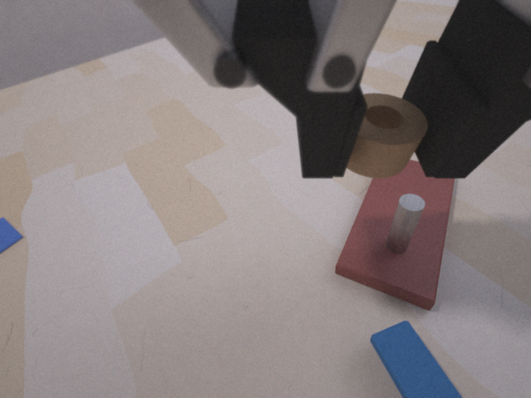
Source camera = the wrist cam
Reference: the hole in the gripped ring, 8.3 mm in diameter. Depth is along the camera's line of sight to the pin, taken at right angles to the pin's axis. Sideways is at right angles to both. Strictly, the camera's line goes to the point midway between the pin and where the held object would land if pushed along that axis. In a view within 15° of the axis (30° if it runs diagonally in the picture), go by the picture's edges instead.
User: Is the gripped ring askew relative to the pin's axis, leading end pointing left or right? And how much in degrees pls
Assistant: 10° left

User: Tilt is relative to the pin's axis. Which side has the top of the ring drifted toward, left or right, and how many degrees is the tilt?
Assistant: Right, 10°

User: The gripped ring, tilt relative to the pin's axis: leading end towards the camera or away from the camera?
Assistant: Away

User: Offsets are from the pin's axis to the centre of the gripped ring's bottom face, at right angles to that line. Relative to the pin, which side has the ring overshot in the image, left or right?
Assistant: Left

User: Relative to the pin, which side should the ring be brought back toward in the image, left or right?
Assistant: Right
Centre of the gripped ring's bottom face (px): (369, 151)
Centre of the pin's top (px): (412, 202)
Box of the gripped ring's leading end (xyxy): [333, 128, 407, 178]
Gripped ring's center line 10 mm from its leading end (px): (383, 118)
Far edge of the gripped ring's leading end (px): (377, 130)
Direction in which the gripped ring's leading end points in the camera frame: [0.00, 0.60, 0.80]
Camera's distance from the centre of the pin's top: 9.2 cm
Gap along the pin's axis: 19.2 mm
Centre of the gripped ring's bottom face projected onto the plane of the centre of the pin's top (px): (360, 203)
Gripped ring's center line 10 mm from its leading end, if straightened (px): (375, 115)
